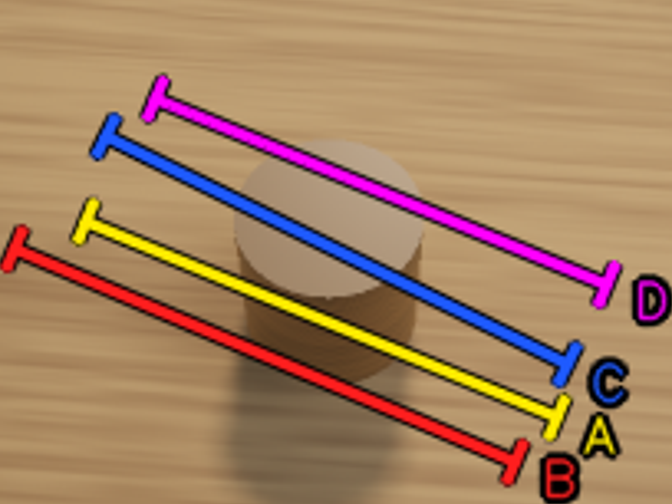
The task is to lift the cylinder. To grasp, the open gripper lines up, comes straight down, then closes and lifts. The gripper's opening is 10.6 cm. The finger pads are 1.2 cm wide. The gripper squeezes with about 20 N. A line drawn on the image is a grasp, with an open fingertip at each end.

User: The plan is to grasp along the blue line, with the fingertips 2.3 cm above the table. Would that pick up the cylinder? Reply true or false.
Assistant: true
